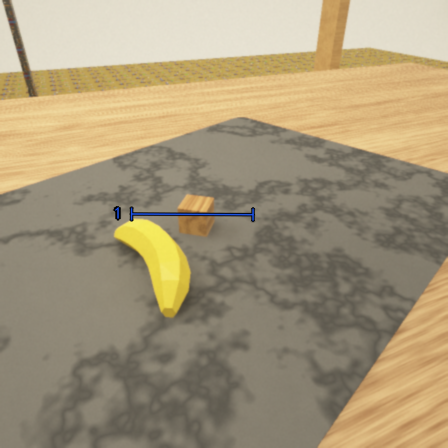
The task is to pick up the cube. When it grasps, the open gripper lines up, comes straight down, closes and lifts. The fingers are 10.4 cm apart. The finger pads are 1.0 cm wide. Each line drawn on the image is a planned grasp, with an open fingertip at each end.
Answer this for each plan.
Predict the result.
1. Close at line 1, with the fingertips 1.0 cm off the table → It's held firmly, and lifts cleanly.
